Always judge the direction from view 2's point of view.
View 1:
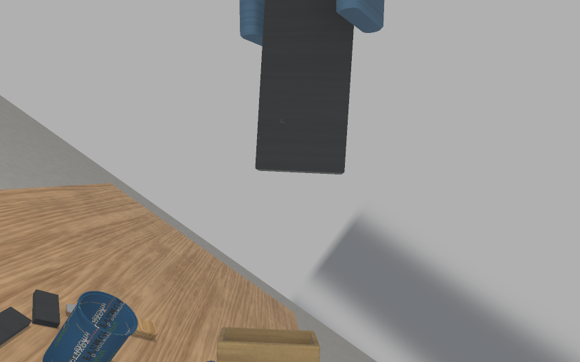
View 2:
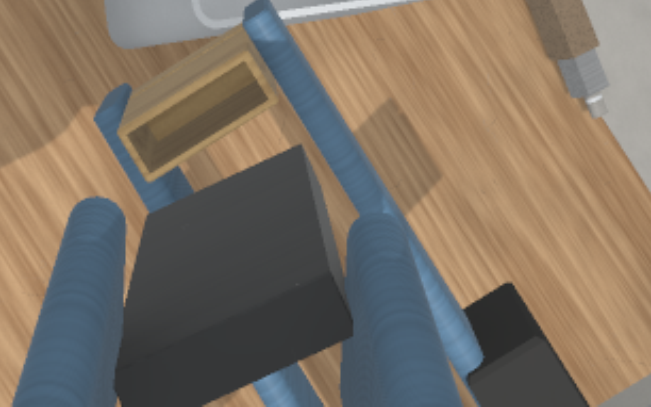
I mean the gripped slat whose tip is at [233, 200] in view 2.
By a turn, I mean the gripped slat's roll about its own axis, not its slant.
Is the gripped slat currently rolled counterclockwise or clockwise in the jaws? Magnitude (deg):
27.4 degrees counterclockwise

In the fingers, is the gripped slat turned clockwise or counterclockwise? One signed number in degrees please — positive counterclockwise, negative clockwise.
27.4
